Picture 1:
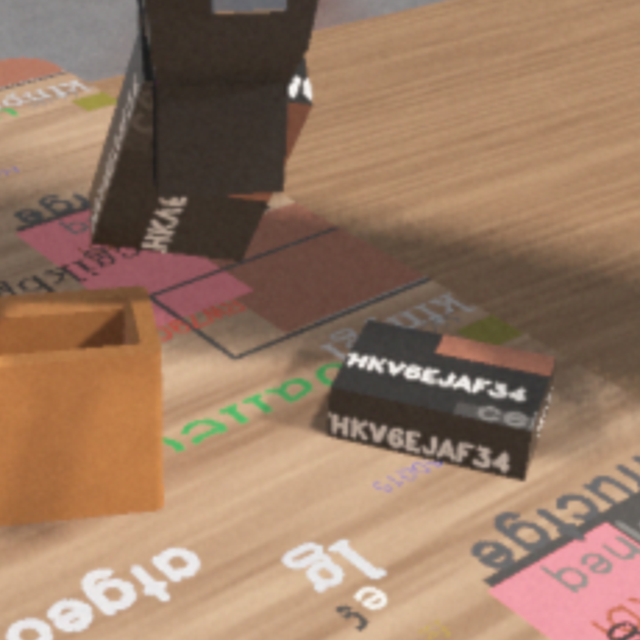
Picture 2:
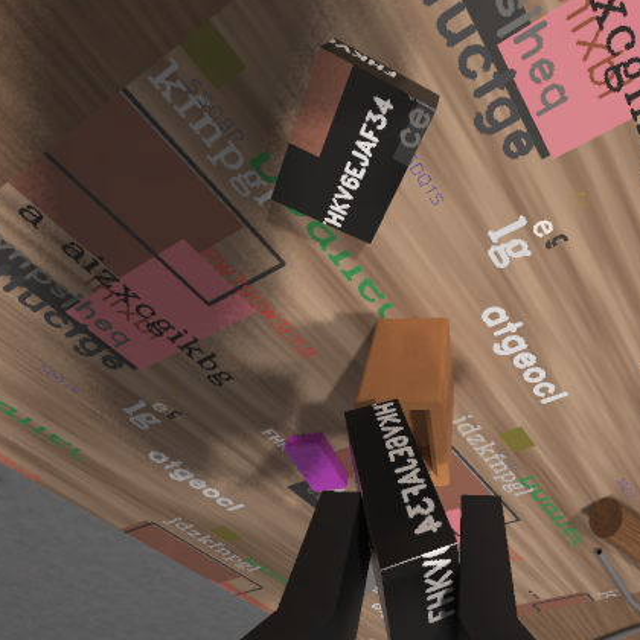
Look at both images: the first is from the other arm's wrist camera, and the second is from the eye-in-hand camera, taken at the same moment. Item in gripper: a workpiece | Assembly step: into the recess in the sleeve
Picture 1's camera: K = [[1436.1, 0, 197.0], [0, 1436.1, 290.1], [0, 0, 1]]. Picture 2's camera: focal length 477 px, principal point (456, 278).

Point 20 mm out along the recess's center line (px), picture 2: (397, 501)
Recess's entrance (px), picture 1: (47, 326)
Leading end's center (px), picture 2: (377, 452)
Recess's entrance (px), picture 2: (405, 446)
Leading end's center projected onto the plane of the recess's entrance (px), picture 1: (166, 311)
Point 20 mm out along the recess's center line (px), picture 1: (42, 245)
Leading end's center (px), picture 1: (165, 226)
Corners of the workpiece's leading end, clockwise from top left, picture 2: (343, 411), (397, 398), (407, 488), (358, 503)
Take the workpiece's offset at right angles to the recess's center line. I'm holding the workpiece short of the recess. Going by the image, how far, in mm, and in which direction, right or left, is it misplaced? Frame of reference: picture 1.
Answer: 26.0 mm, right
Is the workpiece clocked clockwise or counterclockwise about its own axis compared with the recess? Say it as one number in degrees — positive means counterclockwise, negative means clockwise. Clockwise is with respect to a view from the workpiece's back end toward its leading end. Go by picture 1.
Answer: -2
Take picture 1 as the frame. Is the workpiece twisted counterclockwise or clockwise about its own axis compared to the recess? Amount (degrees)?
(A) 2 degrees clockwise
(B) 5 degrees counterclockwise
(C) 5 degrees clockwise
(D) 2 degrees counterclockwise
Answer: A
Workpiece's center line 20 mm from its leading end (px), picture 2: (393, 506)
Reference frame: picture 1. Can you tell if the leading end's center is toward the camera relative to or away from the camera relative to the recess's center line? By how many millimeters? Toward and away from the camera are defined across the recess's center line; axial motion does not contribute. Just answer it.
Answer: 4.5 mm away
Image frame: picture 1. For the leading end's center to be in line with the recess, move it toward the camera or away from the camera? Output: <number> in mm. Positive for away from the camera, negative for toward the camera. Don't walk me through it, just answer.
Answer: -4.5
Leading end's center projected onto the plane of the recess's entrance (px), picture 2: (389, 395)
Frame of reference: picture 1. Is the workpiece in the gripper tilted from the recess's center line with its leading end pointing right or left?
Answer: Left
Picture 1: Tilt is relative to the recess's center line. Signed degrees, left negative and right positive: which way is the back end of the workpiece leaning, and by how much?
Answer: +13°
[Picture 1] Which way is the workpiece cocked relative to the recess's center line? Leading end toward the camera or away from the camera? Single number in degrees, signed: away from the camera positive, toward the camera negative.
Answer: 22
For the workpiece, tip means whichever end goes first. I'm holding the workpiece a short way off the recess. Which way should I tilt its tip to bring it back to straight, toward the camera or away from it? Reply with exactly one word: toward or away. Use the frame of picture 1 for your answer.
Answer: toward
